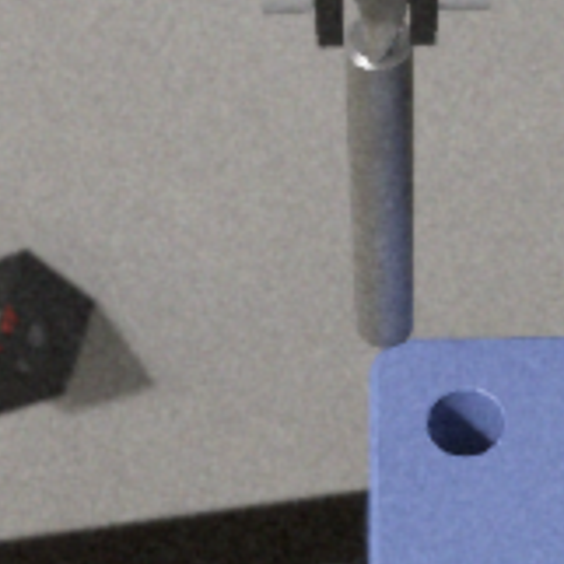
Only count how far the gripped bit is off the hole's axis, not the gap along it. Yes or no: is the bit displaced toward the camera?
No
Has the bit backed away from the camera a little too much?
Yes
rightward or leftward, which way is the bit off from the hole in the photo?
leftward
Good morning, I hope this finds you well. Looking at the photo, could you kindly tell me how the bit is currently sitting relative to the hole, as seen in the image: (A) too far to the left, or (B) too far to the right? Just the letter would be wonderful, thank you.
A
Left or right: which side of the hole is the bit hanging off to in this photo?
left
